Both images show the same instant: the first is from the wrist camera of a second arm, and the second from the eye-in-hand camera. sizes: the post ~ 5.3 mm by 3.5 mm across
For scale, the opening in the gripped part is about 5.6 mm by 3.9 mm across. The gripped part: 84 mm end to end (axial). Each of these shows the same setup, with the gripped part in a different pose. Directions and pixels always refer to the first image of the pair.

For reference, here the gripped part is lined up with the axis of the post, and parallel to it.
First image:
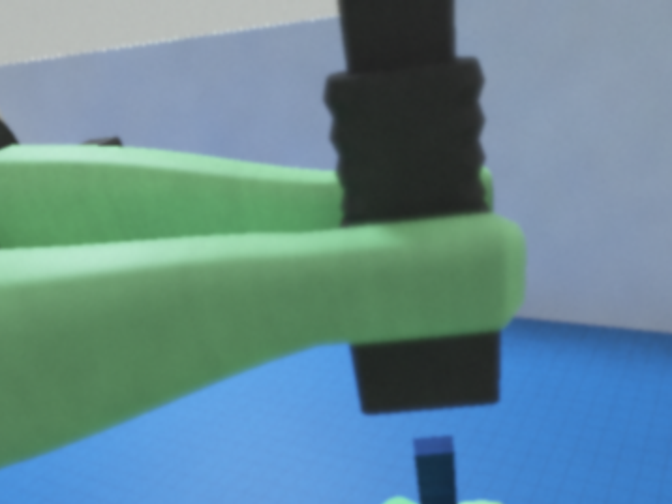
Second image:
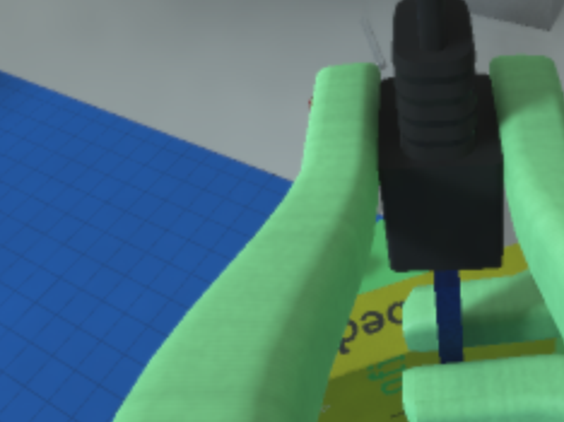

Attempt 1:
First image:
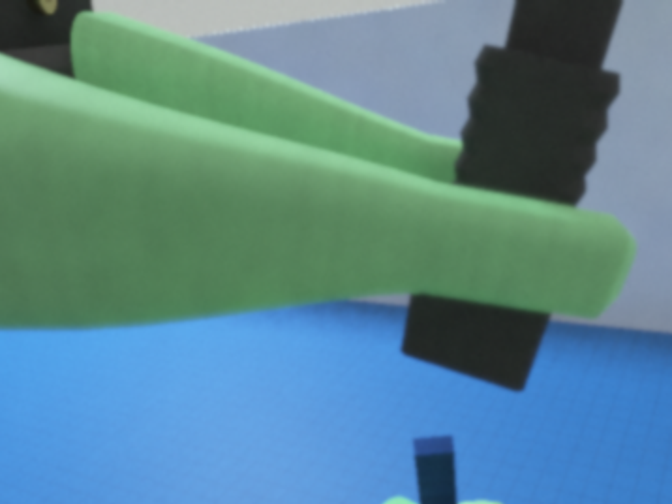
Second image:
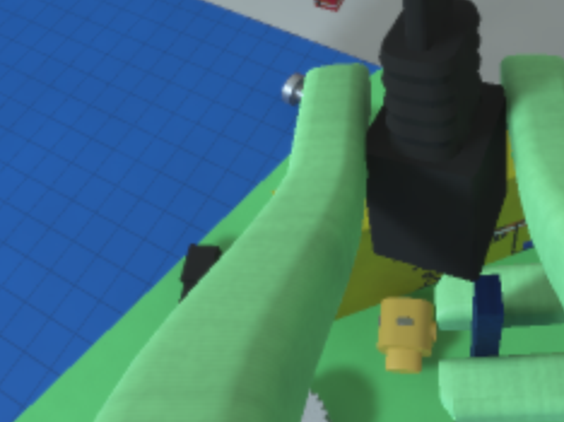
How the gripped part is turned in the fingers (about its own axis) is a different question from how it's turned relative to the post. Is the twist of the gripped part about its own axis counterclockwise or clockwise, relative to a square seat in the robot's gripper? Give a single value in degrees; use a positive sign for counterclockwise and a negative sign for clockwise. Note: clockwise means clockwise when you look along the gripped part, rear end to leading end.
-20.5

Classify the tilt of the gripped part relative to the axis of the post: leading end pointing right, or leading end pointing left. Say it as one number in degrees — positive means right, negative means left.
-15.2
